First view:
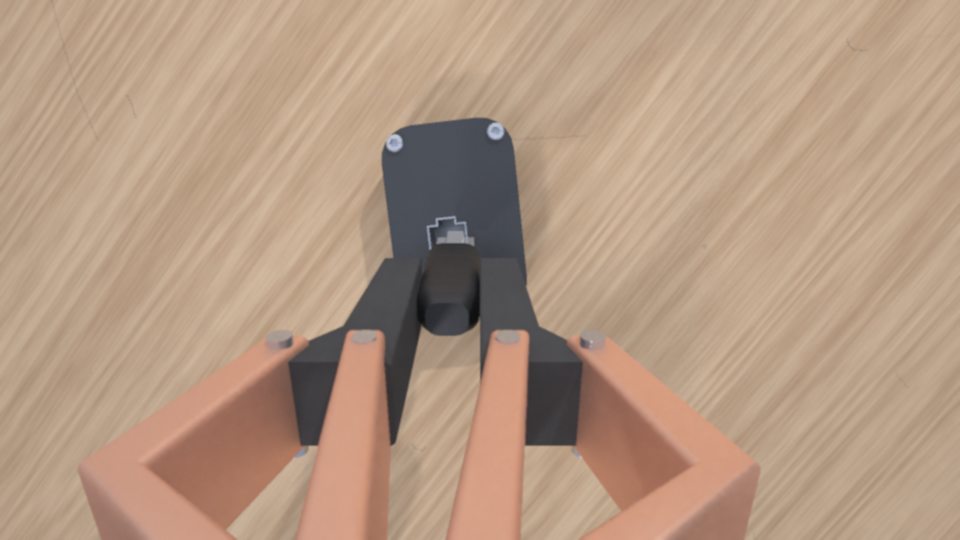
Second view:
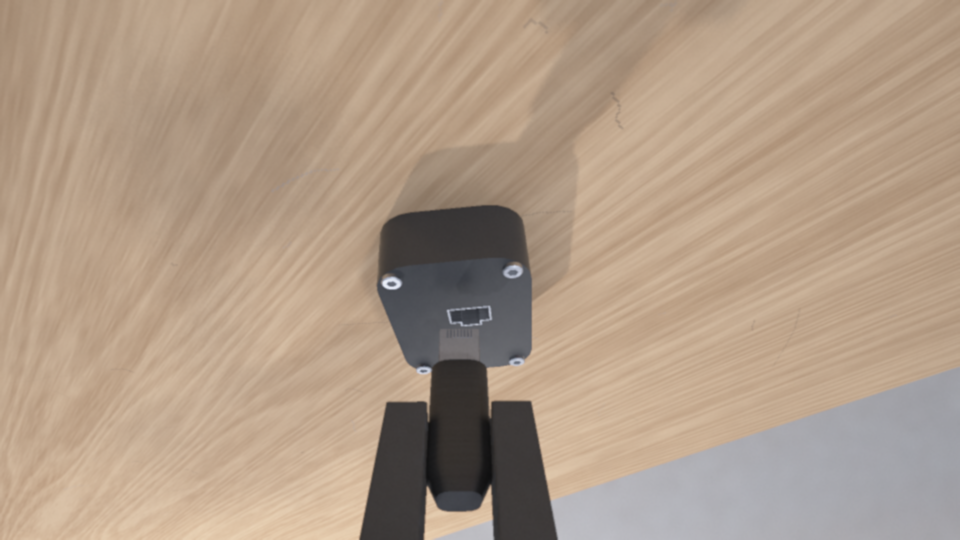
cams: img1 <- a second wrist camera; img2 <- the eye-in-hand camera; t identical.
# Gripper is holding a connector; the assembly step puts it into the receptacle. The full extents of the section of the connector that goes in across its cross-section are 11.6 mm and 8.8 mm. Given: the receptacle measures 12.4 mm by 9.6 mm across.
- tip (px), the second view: (459, 336)
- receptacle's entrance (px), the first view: (447, 236)
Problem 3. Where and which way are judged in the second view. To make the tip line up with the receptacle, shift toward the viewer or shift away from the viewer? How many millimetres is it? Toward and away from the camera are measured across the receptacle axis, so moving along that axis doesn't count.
away, 3.2 mm
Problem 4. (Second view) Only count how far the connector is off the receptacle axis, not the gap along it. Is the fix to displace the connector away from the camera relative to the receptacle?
Yes
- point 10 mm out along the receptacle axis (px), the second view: (471, 342)
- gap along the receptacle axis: 9.3 mm
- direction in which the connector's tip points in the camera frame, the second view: [-0.03, -0.61, 0.79]
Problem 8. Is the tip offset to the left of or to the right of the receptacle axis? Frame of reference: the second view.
left
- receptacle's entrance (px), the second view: (469, 314)
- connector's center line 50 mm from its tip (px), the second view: (459, 491)
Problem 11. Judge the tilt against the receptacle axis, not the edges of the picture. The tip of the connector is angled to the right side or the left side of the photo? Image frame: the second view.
It is angled to the right side.
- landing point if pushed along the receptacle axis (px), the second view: (458, 310)
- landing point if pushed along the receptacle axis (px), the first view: (458, 245)
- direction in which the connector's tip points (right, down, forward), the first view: [0.00, -0.37, 0.93]
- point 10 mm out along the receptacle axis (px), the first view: (444, 237)
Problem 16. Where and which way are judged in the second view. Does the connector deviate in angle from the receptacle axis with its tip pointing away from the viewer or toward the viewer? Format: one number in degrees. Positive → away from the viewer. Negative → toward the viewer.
16
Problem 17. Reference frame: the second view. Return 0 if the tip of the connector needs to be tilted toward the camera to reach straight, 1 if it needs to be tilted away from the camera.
0
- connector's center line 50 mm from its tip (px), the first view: (447, 315)
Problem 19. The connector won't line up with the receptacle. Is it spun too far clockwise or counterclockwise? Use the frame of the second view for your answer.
It's spun 7° too far clockwise.
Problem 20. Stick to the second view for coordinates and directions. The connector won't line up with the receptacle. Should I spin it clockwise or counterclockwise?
Spin it 7° counterclockwise.
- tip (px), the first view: (456, 246)
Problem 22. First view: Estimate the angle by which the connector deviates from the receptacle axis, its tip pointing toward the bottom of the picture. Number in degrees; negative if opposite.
-16
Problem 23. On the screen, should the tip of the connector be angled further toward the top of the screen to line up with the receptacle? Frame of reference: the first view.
No
